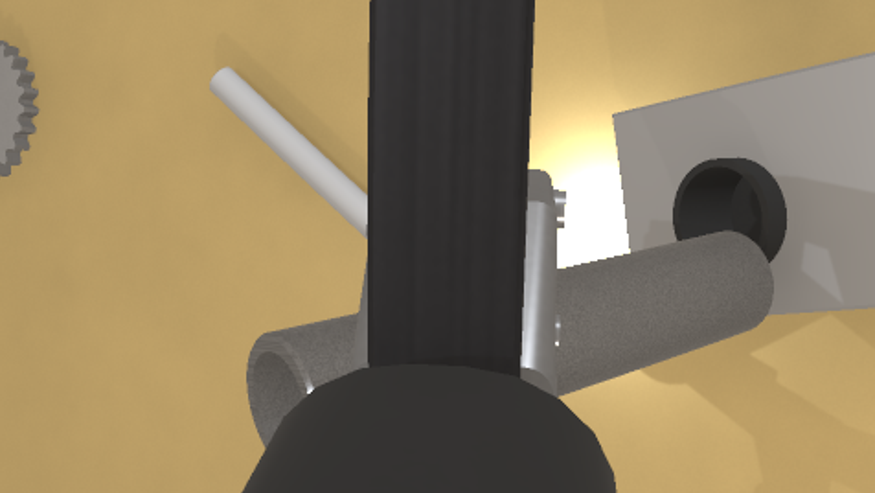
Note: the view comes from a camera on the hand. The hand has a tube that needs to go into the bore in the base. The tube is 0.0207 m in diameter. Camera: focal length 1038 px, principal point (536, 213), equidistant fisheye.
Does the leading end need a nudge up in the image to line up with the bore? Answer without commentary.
Yes
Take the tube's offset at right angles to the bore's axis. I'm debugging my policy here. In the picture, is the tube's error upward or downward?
Downward
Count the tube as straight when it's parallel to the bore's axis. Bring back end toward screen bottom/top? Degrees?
Toward screen top, 4°
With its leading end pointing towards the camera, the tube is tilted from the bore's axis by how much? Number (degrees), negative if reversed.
2
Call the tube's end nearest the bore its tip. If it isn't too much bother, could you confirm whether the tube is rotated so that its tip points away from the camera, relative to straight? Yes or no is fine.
No
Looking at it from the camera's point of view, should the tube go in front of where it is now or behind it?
behind
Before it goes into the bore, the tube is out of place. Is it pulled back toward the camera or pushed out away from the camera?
Pulled back
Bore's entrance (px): (719, 218)
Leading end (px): (731, 282)
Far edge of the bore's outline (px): (679, 225)
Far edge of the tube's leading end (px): (692, 286)
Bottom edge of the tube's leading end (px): (740, 332)
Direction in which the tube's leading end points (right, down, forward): [0.74, -0.13, 0.66]
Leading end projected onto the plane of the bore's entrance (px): (740, 280)
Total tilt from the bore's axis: 4°
